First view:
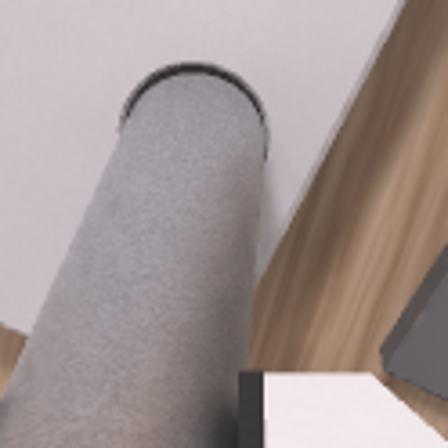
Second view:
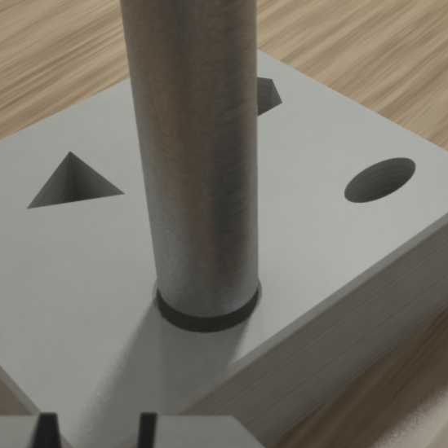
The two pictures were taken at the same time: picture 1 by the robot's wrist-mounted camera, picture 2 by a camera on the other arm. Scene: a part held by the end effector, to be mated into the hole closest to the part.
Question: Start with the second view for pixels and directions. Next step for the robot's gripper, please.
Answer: It's lined up and straight, so push it straight in.
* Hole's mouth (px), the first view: [193, 135]
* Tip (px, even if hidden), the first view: [195, 139]
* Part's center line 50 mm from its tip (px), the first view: [149, 317]
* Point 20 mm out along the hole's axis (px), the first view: [180, 189]
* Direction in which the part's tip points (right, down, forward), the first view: [0.03, -0.37, 0.93]
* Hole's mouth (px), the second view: [206, 291]
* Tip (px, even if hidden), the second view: [208, 284]
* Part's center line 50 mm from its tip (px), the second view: [188, 9]
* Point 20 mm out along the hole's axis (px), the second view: [201, 202]
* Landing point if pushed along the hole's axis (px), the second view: [208, 291]
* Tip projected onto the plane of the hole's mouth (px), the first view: [196, 134]

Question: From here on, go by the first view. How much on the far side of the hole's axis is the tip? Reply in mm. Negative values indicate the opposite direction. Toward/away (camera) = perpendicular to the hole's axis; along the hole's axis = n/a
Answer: 0
